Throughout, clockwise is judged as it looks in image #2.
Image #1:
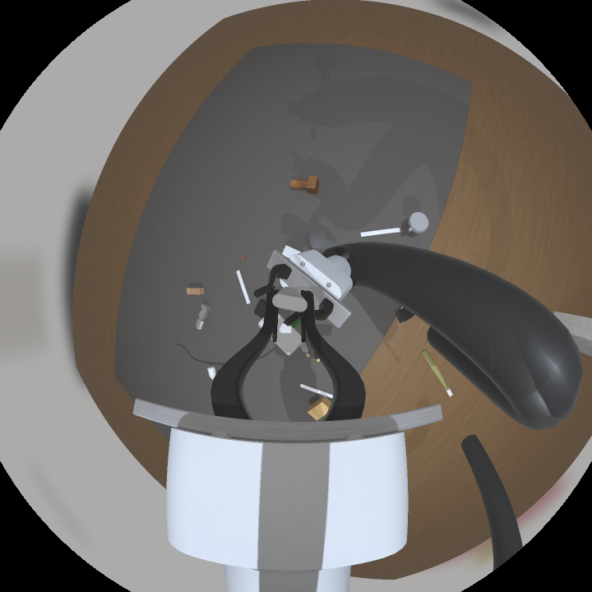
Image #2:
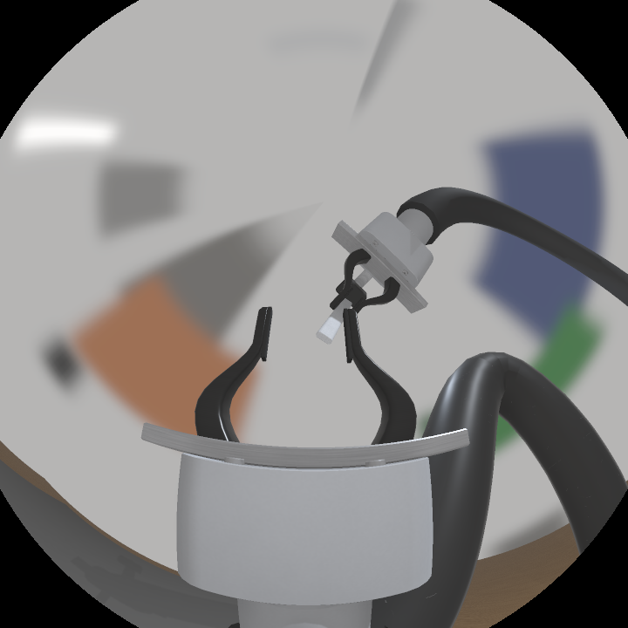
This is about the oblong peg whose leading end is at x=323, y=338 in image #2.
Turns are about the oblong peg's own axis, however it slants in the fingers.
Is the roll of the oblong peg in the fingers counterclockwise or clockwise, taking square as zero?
Counterclockwise
